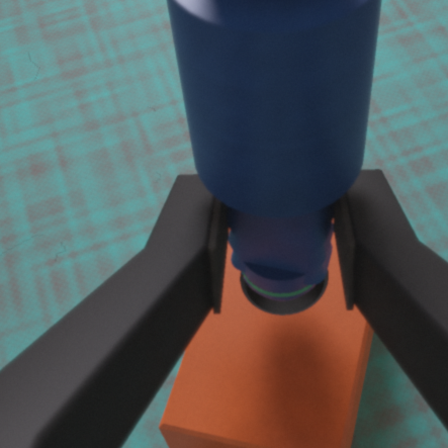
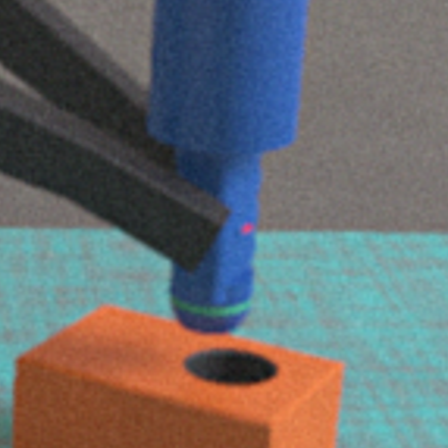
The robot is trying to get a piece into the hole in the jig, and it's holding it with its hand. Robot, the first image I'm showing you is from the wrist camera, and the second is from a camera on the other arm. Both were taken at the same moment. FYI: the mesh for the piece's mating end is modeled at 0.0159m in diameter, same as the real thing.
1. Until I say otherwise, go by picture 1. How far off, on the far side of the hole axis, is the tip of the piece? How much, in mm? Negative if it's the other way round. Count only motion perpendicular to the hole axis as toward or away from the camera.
-4.9
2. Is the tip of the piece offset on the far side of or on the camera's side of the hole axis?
Camera's side
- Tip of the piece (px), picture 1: (282, 274)
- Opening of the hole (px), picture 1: (284, 275)
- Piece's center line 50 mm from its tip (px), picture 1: (277, 92)
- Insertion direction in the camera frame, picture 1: [0.05, 0.57, 0.82]
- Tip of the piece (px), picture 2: (209, 322)
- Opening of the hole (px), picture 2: (231, 366)
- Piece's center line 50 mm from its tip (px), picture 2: (226, 63)
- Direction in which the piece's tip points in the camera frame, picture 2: [-0.05, 0.89, 0.45]
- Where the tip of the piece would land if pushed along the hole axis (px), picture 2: (206, 363)
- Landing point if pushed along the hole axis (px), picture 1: (284, 296)
